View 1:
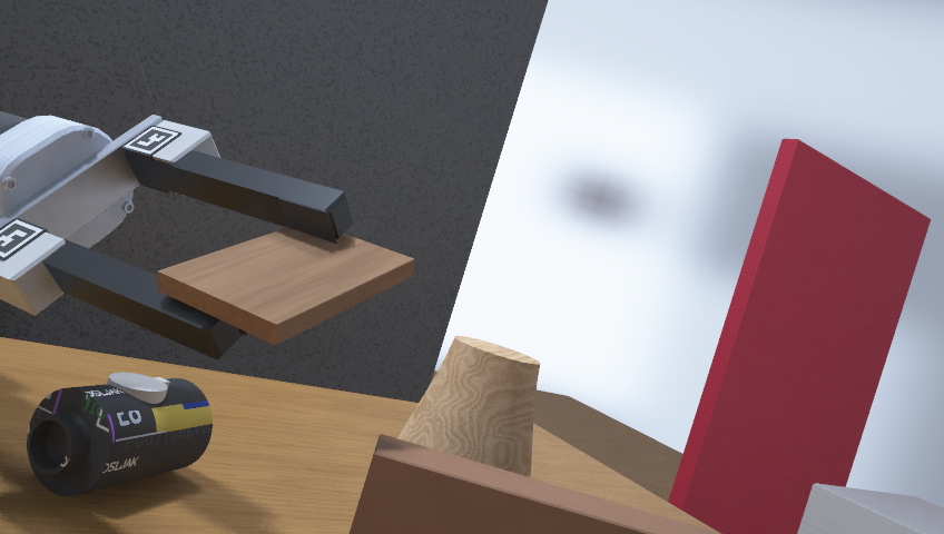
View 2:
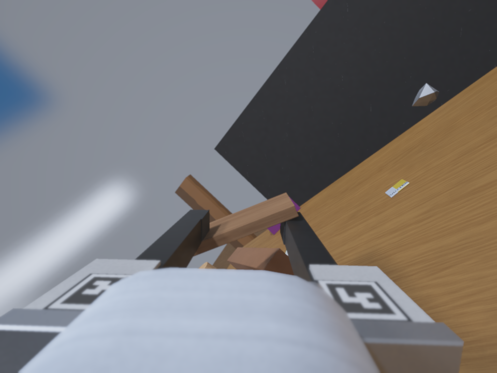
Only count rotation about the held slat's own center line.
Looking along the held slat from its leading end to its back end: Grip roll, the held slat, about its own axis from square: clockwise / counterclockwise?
clockwise

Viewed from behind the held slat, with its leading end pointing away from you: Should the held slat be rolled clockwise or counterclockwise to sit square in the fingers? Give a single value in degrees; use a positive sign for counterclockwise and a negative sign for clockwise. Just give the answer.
-23

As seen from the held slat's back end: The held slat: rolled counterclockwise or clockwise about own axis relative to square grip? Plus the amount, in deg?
23° counterclockwise
